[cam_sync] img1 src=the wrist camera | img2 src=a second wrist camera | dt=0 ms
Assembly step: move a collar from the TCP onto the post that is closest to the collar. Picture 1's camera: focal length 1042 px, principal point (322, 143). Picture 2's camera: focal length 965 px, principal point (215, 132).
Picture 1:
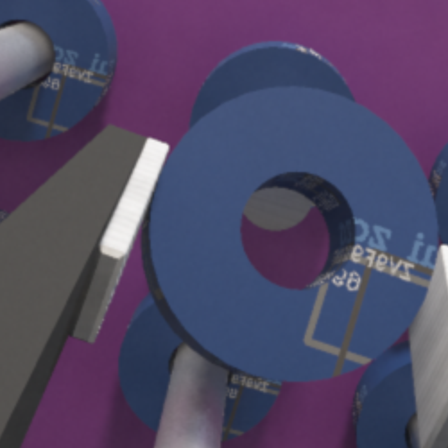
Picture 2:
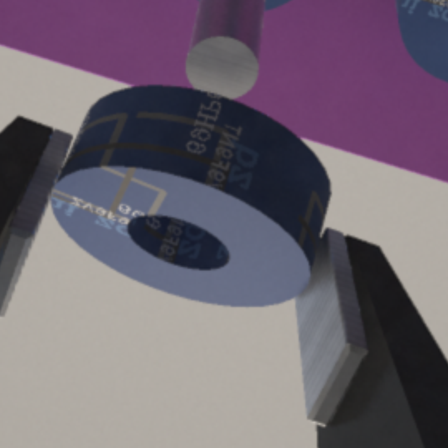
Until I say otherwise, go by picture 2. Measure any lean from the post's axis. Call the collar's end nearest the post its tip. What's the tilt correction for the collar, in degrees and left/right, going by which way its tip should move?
9° left
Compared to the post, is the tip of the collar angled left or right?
Right.
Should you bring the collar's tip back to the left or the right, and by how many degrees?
The left, 9°
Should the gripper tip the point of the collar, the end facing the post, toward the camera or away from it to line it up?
Away from it
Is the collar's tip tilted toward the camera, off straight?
Yes.
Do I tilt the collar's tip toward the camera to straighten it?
No.
